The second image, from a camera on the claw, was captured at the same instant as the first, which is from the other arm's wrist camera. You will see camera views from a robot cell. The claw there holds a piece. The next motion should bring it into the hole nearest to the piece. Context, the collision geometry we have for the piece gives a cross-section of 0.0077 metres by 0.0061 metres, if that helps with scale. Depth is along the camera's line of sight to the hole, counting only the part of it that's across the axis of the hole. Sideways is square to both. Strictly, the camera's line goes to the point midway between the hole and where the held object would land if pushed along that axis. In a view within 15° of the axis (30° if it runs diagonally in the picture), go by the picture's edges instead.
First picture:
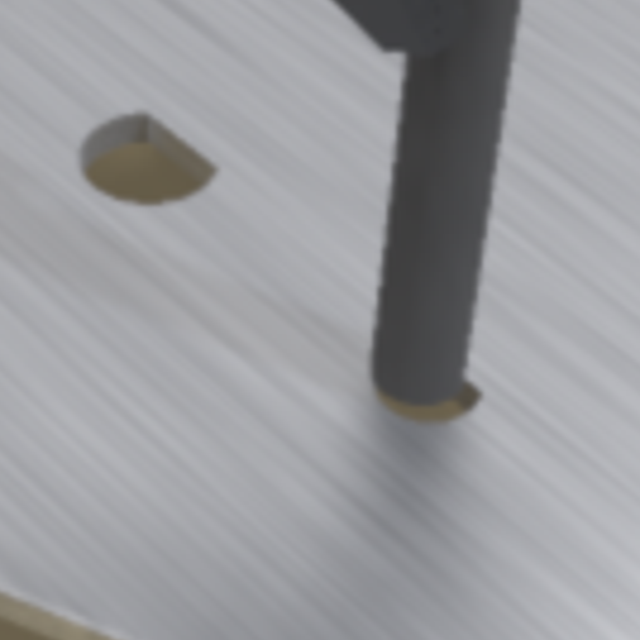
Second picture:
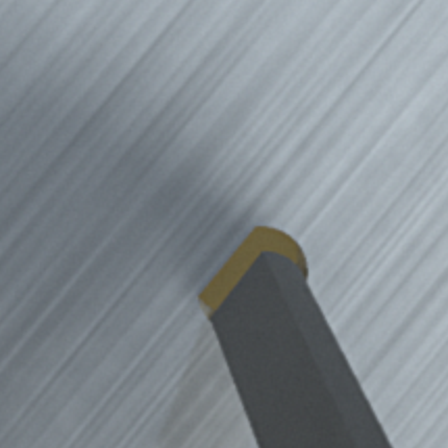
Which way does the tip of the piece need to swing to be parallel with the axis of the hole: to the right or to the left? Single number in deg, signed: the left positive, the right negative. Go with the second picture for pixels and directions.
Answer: 1
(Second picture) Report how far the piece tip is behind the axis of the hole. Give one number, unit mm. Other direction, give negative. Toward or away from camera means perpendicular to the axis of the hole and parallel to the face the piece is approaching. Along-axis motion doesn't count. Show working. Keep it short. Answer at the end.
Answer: The second picture: tip at (257, 299), hole at (252, 280)
The first picture: tip at (417, 372), hole at (428, 383)
Let g be the gap along the axis, d the offset away from the second picture's camera, and s the offset to the right in the second picture
s ≈ -0.3 mm
In the second picture it looks 1.4 mm out along the axis: 0.49 g + 0.87 d = 1.4
In the first picture it looks 0.8 mm out along the axis: 0.71 g - 0.26 d - 0.65 s = 0.8
Solving: g = 1.2 mm, d = 0.9 mm
So: 0.9
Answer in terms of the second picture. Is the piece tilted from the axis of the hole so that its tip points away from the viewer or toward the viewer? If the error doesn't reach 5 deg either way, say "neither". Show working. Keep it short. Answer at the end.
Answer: Tip at (257, 299)
20 mm back along its center line: (317, 433)
If it were straight, that would be at (326, 440)
The difference has a component of 10.3 px toward the viewer
At about 13.28 px/mm, that's 10.3 / 13.28 = 0.8 mm
Its back end leans asin(0.8 / 20) = 2° that way, so its tip points away from the viewer
So: neither
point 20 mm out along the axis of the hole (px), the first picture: (446, 195)
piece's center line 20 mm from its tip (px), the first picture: (442, 178)
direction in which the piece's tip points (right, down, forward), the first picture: [-0.04, 0.70, 0.72]
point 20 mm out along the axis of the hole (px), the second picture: (319, 417)
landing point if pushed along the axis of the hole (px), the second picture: (254, 292)
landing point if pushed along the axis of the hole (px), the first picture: (416, 383)
